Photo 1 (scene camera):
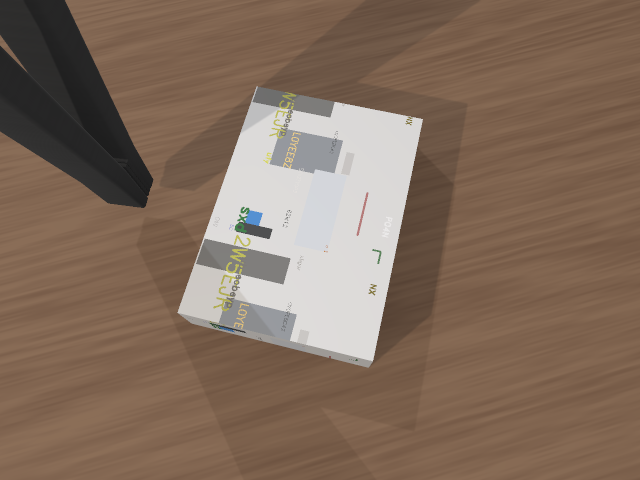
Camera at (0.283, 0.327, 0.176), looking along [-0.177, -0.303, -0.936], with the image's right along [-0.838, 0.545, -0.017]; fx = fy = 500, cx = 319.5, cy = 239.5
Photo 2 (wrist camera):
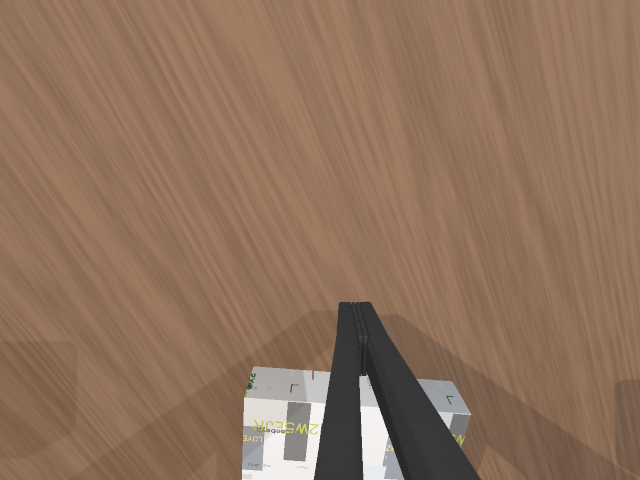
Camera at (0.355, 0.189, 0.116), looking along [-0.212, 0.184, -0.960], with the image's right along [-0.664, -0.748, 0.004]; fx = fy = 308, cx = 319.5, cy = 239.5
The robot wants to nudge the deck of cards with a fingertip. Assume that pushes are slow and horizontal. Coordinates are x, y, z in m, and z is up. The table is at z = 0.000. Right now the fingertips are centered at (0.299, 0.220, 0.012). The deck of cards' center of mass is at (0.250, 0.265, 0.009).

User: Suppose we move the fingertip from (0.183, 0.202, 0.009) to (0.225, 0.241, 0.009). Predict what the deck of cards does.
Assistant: It slides along with almost no turn.
